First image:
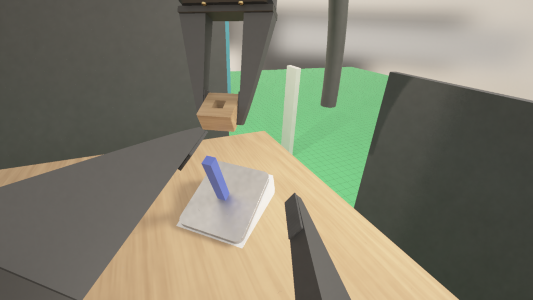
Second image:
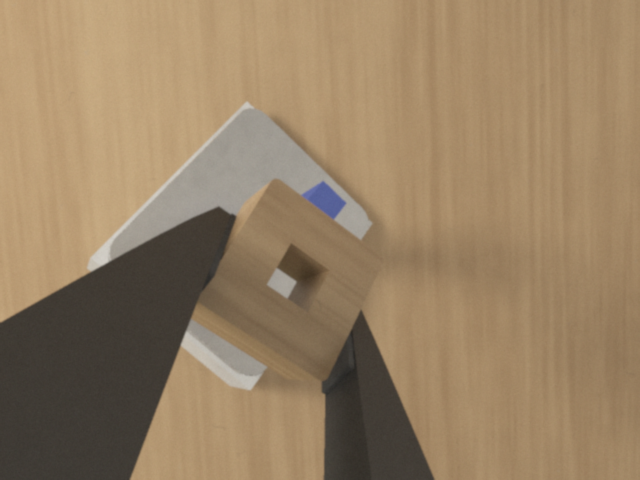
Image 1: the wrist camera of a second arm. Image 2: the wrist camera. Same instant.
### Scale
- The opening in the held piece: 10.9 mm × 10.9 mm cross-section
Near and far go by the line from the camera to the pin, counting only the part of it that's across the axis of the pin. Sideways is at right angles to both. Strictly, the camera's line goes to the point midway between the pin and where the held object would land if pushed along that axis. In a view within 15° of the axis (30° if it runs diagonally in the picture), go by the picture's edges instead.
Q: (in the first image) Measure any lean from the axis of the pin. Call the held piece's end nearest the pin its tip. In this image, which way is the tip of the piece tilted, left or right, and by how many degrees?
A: Right, 2 degrees
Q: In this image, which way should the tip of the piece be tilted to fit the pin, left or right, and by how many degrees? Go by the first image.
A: Left, 2 degrees
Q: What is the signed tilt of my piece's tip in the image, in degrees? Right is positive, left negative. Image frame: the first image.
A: 2°
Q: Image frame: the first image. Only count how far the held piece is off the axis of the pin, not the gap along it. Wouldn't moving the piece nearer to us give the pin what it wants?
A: Yes
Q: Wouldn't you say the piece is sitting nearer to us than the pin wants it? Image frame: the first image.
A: No
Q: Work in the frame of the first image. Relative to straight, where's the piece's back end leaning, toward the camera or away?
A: It's leaning toward the camera.
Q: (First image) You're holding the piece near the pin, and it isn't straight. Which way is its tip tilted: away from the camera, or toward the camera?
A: away
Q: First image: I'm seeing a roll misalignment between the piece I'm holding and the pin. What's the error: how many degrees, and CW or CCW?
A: 8° CCW
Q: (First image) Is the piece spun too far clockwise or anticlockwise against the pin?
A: anticlockwise
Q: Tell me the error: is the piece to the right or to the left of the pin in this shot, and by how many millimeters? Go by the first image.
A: To the right, 26.6 millimeters
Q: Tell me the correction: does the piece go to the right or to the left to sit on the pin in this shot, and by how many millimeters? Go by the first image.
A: To the left, 26.6 millimeters
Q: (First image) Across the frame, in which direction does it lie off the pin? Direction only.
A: right
